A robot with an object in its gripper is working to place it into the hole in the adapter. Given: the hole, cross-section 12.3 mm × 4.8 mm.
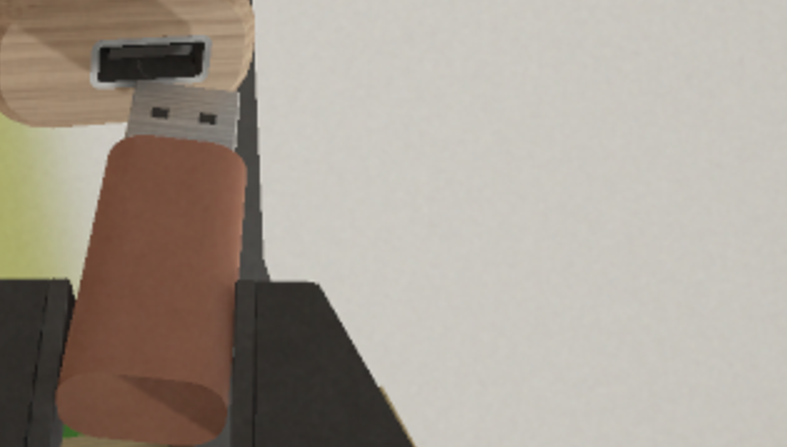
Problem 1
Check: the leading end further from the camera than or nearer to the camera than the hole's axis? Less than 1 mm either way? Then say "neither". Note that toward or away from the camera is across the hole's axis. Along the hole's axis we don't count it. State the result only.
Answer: Further
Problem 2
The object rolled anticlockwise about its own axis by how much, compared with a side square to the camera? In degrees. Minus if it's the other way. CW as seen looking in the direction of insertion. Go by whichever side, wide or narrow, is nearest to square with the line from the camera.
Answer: 2
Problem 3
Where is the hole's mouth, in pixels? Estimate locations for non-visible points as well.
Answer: x=151, y=61
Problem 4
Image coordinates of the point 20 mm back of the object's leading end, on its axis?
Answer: x=169, y=220
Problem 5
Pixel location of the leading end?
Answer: x=187, y=99
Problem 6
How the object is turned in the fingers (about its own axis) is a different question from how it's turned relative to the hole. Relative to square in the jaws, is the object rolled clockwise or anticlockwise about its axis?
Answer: Clockwise
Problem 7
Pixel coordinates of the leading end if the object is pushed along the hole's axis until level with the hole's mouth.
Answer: x=179, y=84
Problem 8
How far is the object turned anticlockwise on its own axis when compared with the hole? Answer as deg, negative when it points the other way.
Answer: 1
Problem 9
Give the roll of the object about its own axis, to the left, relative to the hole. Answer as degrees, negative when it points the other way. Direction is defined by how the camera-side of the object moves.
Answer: 1
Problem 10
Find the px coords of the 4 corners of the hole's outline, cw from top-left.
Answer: x=99, y=46, x=205, y=41, x=201, y=76, x=97, y=82
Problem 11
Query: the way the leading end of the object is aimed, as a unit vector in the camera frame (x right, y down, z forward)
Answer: [0.03, -0.64, 0.77]
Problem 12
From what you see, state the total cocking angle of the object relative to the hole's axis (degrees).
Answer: 20
